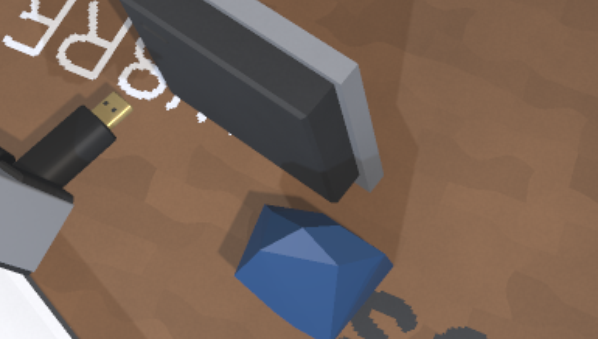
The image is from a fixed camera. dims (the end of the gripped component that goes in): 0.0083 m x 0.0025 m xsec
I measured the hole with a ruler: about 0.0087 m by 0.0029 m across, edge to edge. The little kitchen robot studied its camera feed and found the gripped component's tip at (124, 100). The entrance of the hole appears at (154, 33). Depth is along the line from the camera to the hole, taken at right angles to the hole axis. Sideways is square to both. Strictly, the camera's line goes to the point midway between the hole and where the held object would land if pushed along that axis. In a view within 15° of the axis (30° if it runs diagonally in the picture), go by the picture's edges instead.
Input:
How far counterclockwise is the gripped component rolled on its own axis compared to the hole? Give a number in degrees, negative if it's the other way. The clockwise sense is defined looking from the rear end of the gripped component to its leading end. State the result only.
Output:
19
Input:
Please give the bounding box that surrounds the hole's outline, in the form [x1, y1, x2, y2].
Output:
[140, 22, 168, 43]
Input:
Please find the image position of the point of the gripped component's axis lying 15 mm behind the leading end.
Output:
(71, 146)
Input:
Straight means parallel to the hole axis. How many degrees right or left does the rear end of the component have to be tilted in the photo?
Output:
6° right.
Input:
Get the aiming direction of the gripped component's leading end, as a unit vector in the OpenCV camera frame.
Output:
[0.68, -0.66, 0.33]
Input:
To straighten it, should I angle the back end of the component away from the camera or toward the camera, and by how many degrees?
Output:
Toward the camera, 4 degrees
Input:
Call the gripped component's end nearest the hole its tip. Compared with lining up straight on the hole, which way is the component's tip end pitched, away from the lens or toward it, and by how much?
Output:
Toward the lens, 4°
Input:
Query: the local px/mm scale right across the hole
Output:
4.4
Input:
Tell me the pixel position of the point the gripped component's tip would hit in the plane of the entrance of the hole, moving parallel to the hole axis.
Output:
(171, 49)
